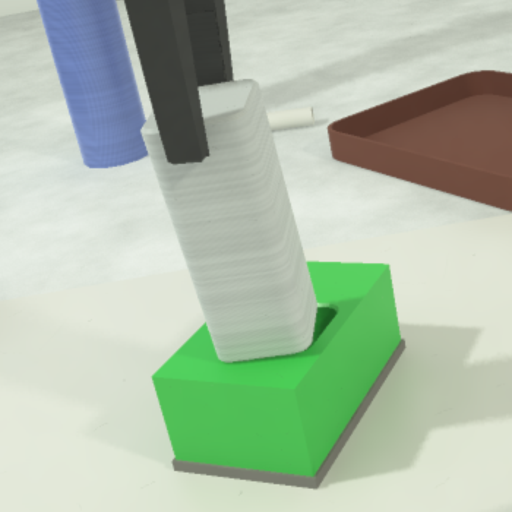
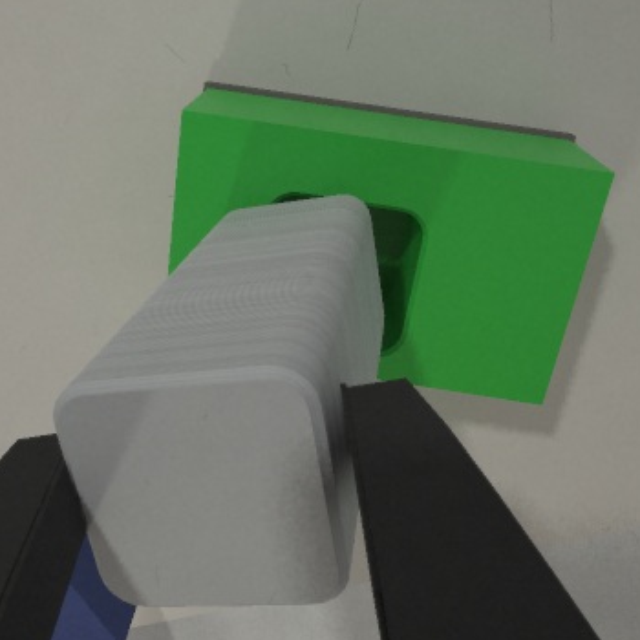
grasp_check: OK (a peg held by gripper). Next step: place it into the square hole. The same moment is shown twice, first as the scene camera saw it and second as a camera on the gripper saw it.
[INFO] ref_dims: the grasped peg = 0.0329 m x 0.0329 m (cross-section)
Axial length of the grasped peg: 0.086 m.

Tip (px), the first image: [269, 332]
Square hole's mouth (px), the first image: [281, 326]
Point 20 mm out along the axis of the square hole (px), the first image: [270, 276]
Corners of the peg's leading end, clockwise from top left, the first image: [234, 313], [316, 301], [308, 352], [220, 364]
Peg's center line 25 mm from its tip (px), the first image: [251, 272]
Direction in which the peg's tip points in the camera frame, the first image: [0.18, 0.84, 0.51]
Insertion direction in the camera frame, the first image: [0.14, 0.89, 0.43]
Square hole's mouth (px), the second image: [336, 278]
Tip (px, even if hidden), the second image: [302, 274]
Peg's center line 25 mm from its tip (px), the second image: [283, 316]
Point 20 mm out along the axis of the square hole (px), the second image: [336, 313]
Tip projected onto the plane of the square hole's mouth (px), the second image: [302, 271]
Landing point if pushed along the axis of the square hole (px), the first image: [270, 336]
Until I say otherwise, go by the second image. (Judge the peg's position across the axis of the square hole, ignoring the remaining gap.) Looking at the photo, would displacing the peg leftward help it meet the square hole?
No
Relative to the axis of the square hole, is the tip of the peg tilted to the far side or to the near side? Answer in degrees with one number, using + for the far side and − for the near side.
1.0
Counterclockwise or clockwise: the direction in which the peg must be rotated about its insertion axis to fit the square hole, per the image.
clockwise
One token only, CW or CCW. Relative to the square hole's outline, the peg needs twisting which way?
CW
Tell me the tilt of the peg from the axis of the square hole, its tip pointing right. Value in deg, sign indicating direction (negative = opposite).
5.6
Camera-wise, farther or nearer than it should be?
Nearer
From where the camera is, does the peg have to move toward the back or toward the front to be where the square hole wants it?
back
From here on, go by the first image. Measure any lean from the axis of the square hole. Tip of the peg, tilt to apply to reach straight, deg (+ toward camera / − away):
4.5°
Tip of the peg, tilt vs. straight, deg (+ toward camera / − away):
-4.5°
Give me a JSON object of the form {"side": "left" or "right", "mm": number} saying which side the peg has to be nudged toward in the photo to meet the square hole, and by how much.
{"side": "right", "mm": 4.3}
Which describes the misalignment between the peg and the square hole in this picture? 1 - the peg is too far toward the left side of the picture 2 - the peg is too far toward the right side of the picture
1
